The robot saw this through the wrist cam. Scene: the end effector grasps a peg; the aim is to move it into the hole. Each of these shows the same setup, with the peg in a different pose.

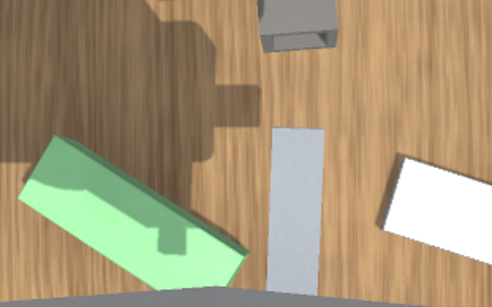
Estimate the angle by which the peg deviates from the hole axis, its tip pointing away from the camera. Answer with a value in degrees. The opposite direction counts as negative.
-10

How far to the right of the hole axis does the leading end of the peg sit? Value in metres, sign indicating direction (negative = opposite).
-0.0013

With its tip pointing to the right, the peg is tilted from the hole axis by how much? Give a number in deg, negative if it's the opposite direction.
7

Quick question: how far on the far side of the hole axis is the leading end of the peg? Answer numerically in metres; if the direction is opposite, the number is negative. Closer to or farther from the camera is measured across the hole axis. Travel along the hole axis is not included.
-0.0033
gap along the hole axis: 0.0151 m

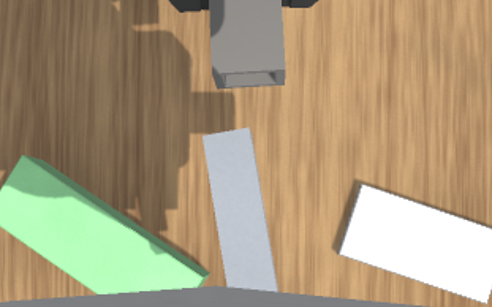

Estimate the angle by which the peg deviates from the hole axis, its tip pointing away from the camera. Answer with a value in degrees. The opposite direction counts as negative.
2

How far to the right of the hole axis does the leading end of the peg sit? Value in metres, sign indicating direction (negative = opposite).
-0.0044

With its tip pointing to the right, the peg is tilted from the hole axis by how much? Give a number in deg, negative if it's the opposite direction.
-6

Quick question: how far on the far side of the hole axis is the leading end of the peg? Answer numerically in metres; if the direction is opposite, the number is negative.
-0.0007
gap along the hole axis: 0.0100 m

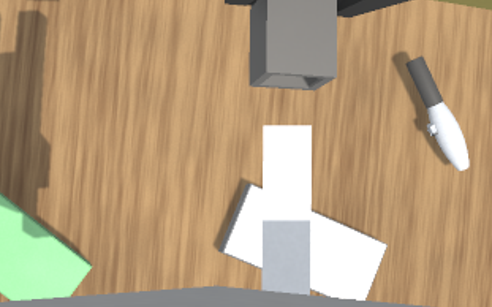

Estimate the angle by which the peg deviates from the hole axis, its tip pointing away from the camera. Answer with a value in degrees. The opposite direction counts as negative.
0

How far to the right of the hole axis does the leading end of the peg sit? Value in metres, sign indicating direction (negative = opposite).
-0.0006

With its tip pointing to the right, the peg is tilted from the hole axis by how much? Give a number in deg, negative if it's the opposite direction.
0

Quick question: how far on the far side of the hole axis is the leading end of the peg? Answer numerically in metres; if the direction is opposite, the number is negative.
-0.0029
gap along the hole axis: 0.0090 m

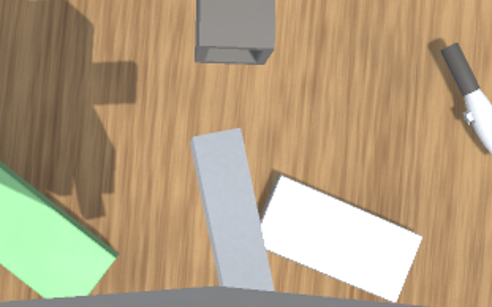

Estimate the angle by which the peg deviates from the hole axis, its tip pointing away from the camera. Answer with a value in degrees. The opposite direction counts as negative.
-2

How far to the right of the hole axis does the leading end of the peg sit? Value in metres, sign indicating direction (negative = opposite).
-0.0029

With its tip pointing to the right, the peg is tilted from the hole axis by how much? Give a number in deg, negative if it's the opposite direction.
-12
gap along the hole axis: 0.0140 m

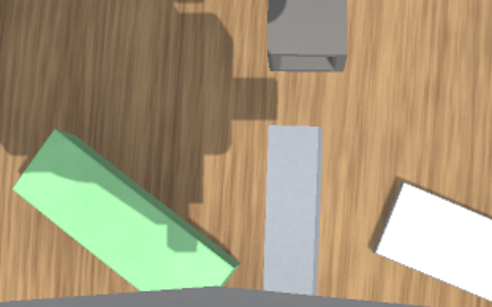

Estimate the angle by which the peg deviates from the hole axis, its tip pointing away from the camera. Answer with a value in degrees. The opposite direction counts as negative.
-5

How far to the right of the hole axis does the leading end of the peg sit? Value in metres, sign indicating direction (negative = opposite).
-0.0016

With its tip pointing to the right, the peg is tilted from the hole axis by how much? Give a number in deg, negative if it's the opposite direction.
1

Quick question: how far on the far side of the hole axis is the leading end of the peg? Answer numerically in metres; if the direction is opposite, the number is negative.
0.0036
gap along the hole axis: 0.0101 m

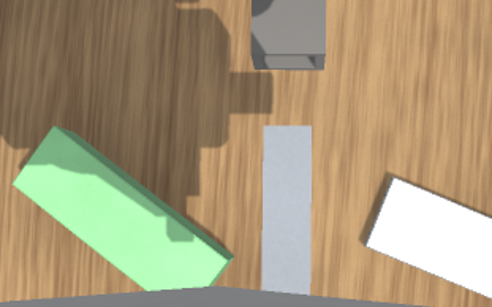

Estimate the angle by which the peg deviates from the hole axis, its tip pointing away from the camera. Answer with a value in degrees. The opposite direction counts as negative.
0

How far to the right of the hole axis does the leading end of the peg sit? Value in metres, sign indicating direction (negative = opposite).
0.0000

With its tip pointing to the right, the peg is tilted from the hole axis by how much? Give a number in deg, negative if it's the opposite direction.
0

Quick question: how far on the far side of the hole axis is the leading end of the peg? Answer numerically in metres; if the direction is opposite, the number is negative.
0.0000
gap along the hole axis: 0.0119 m
